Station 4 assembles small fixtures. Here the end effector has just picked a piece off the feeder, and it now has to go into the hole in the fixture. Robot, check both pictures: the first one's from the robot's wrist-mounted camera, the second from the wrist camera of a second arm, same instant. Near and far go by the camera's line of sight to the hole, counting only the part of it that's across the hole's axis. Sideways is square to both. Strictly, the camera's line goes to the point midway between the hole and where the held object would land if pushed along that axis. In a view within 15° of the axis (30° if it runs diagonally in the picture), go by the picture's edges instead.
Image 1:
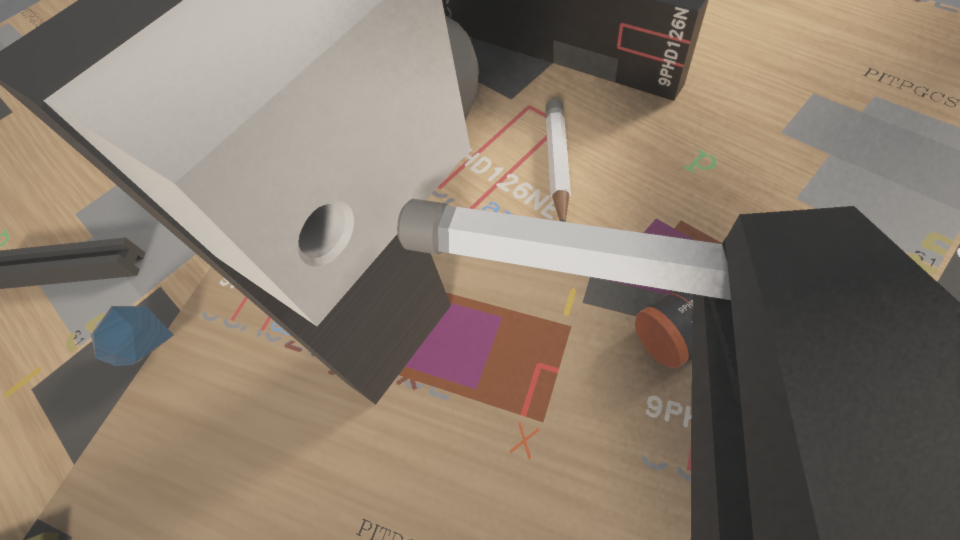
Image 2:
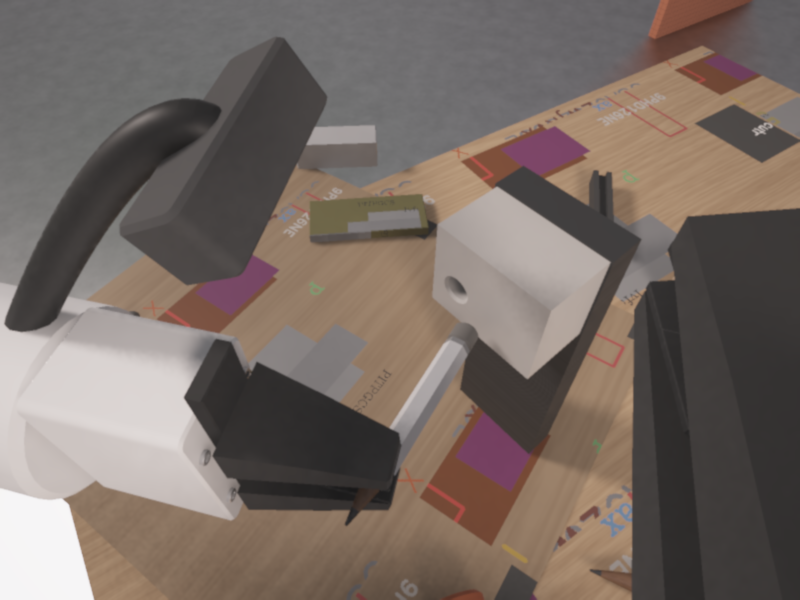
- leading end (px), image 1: [406, 223]
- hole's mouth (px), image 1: [327, 234]
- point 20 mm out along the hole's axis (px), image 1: [410, 282]
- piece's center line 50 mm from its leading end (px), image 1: [660, 262]
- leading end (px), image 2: [467, 330]
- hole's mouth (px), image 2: [455, 290]
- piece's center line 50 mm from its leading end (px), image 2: [406, 427]
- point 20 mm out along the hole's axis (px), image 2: [419, 315]
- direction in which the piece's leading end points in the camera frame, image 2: [0.50, -0.65, 0.57]
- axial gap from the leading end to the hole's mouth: 5.4 mm
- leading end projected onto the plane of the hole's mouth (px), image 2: [476, 322]
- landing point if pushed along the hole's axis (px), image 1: [386, 213]

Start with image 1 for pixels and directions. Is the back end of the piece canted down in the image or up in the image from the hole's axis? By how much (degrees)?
up, 18°

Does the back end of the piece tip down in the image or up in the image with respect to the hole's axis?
up

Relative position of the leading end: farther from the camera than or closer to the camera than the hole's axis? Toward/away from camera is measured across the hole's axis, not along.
farther

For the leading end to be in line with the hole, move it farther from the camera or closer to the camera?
closer

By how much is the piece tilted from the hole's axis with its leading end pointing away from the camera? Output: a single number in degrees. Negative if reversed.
-5

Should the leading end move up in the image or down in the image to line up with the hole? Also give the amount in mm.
down, 9.3 mm

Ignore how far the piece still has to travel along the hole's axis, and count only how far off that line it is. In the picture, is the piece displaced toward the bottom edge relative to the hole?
No

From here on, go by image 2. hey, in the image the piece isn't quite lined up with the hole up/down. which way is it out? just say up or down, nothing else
down

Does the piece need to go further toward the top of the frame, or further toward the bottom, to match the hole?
Further toward the top
